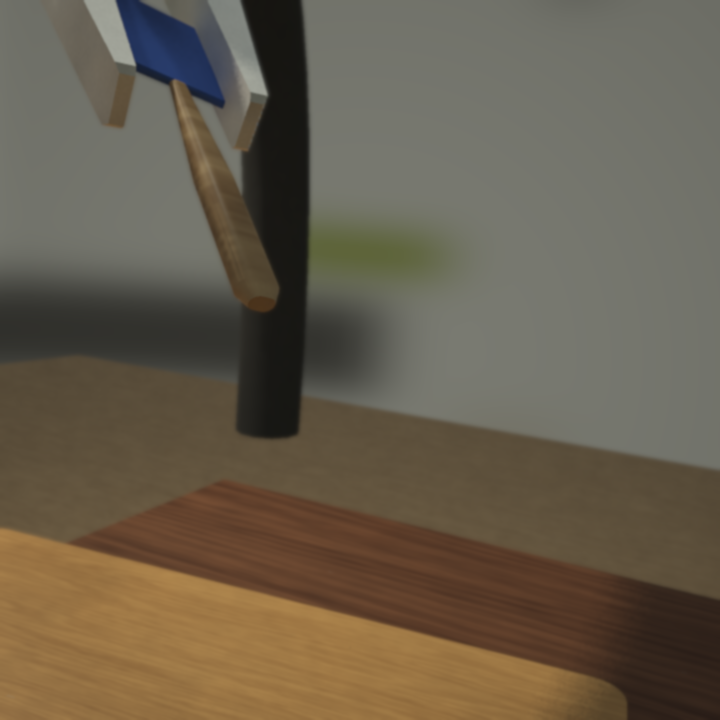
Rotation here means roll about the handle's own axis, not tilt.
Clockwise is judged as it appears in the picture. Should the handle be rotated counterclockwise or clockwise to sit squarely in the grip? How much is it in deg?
counterclockwise, 13.1°

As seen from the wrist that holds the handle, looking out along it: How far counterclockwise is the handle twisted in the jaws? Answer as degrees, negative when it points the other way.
13.1
